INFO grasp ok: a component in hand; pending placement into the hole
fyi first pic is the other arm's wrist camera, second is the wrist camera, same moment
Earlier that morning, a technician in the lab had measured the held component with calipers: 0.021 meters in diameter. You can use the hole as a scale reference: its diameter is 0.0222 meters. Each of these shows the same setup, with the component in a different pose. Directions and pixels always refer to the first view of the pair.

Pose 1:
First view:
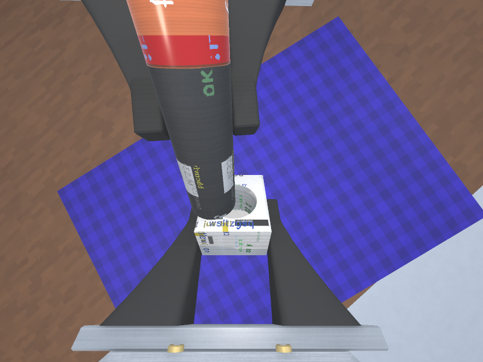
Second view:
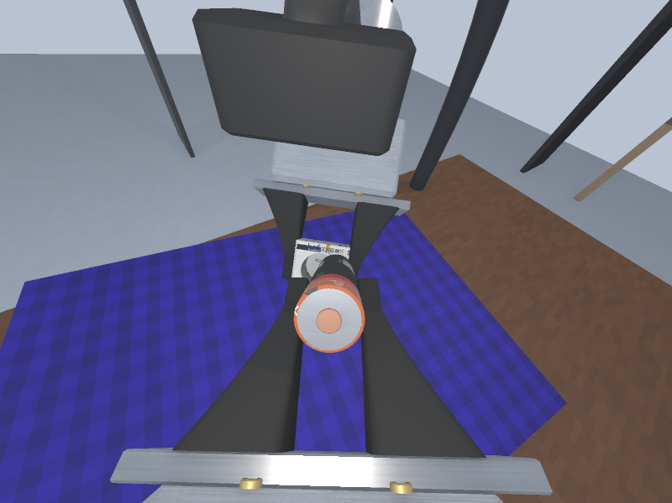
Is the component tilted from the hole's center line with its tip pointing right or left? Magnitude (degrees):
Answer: 0°
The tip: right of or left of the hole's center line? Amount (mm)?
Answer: left, 10 mm
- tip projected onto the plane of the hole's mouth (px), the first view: (214, 202)
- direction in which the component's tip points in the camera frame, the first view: [0.00, 0.75, 0.66]
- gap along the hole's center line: 0 mm

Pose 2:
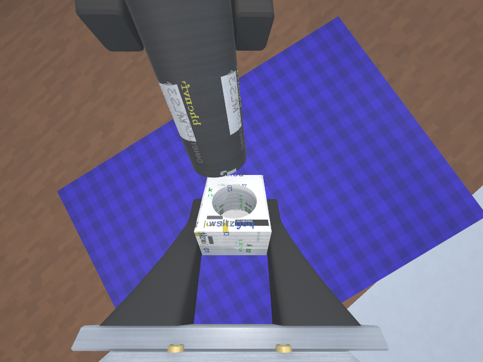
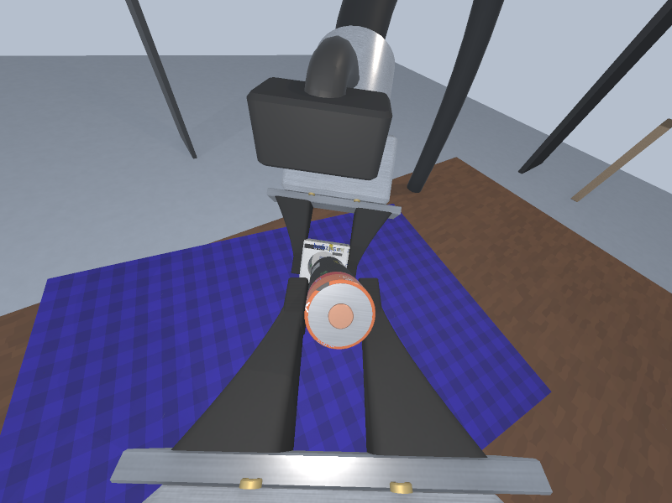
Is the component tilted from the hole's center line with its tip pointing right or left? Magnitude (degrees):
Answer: right, 6°
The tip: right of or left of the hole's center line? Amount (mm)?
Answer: left, 5 mm
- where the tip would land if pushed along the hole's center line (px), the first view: (224, 201)
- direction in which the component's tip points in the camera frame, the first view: [0.10, 0.71, 0.70]
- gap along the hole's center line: 25 mm
